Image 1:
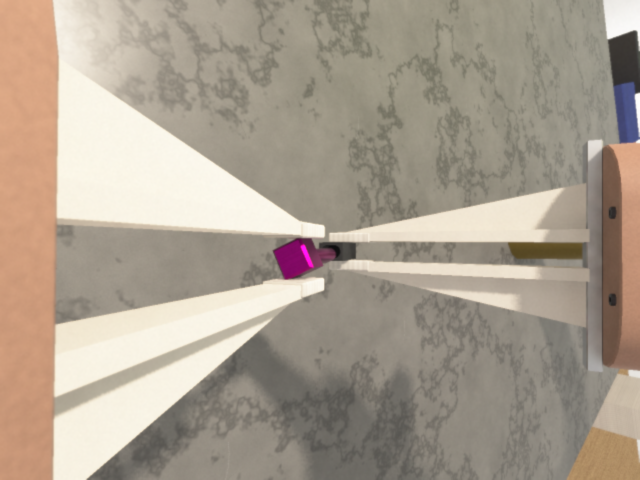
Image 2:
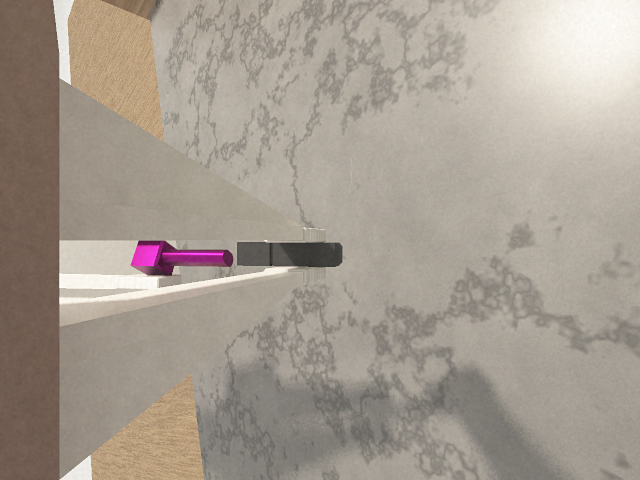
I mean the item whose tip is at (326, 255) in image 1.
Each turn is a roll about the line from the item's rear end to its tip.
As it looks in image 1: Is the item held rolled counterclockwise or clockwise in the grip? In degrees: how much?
counterclockwise, 25°
